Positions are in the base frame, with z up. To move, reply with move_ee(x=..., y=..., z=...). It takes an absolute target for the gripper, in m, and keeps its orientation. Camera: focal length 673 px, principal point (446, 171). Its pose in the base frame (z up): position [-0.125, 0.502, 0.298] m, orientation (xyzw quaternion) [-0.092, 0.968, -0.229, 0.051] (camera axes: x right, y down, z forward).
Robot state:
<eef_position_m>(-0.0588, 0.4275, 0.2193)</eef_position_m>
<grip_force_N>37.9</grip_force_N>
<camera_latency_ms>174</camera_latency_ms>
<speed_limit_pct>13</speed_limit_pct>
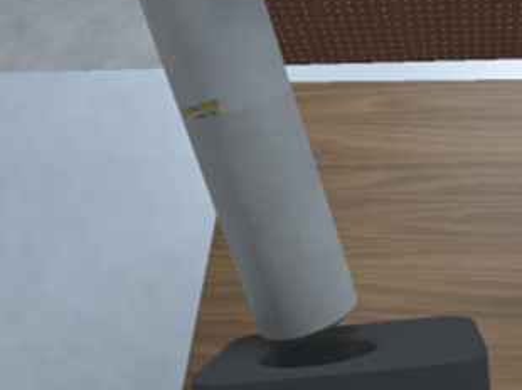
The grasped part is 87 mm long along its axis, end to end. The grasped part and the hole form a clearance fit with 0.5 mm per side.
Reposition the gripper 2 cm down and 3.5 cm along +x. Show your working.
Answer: Now at (-0.0588, 0.4275, 0.2193)
Move by (0.0350, 0.0000, -0.0200)
x: -0.0588 + 0.0350 = -0.0238
y: 0.4275 + 0.0000 = 0.4275
z: 0.2193 - 0.0200 = 0.1993
=> move_ee(x=-0.0238, y=0.4275, z=0.1993)
